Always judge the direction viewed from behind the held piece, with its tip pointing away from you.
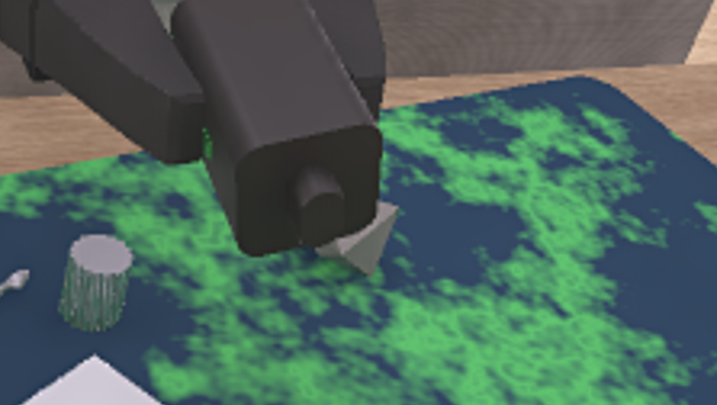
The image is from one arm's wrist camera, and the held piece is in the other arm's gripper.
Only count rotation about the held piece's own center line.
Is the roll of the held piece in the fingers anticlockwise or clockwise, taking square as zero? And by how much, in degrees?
10° clockwise
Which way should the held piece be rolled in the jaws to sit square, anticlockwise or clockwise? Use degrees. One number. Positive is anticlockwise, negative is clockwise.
10
